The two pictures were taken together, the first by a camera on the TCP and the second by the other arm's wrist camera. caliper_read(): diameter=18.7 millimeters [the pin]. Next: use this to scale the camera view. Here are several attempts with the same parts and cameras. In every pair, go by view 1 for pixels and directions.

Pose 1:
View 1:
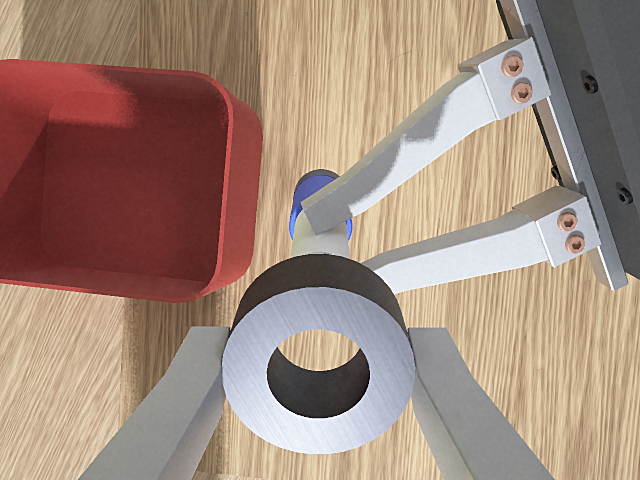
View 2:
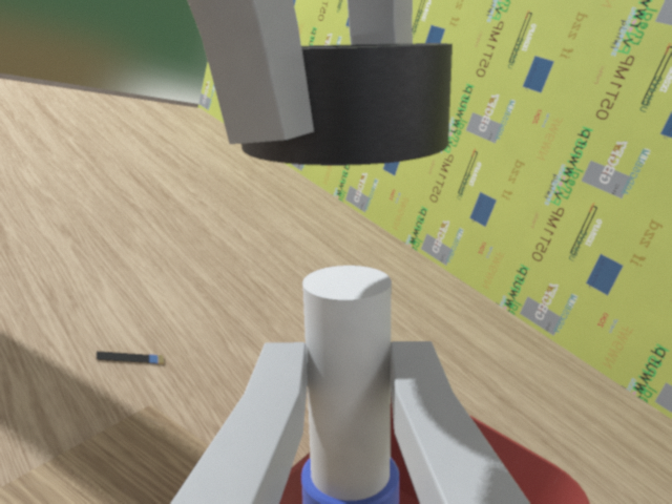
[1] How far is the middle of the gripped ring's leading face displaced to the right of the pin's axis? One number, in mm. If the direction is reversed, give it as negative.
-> 0.0
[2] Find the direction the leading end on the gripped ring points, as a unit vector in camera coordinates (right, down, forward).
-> [0.01, -0.34, 0.94]

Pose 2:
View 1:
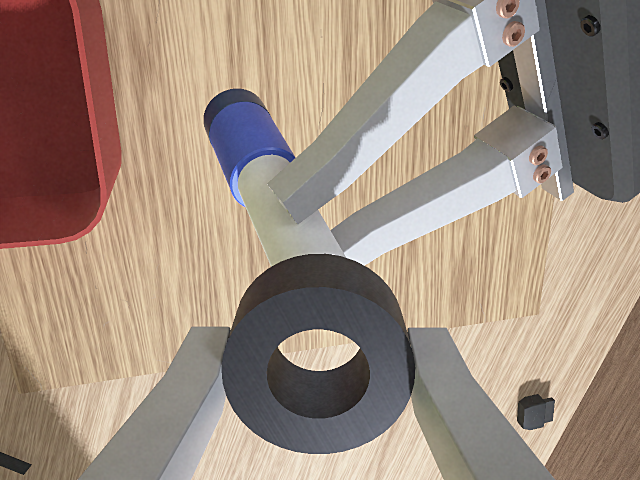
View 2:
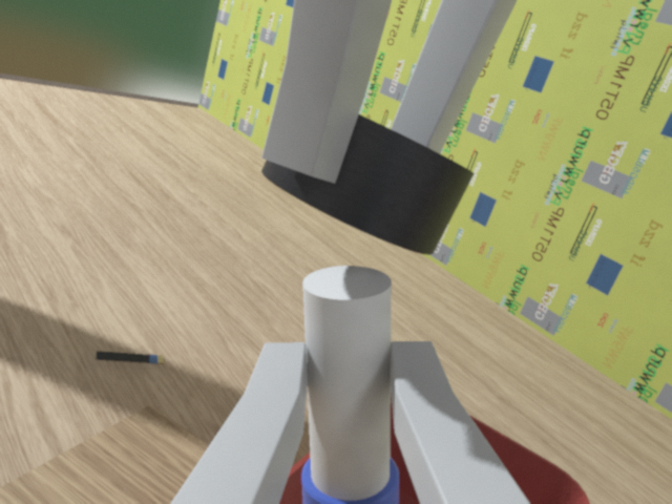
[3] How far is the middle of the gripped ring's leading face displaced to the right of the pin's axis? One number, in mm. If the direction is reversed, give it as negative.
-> -5.1
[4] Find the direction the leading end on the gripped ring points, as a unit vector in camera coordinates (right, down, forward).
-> [0.01, -0.34, 0.94]
